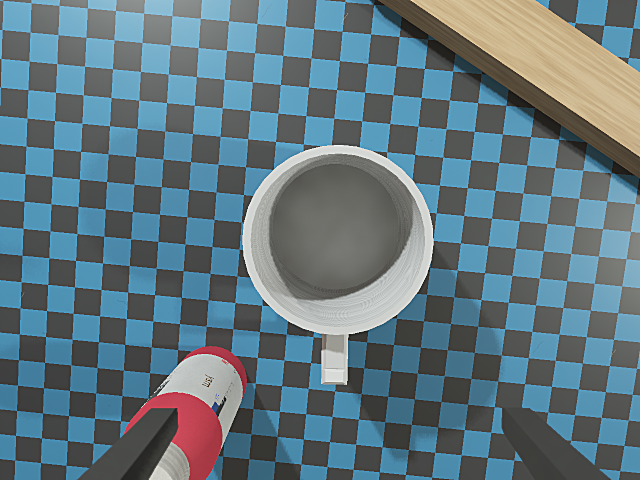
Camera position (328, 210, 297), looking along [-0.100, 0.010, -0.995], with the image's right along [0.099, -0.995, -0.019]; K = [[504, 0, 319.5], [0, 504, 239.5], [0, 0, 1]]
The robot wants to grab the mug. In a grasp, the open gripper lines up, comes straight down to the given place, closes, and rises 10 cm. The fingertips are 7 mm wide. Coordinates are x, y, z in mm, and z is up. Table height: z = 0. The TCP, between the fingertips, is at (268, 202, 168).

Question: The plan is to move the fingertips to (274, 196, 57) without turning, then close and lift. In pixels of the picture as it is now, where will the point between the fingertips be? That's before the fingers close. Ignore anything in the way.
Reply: (347, 303)

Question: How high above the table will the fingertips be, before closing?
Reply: 57 mm

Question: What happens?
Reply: It's held firmly, and lifts cleanly.

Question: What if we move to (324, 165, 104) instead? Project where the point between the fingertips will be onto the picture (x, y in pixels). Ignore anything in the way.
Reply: (447, 210)

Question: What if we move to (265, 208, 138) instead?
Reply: (317, 383)

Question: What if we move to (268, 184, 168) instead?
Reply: (403, 424)
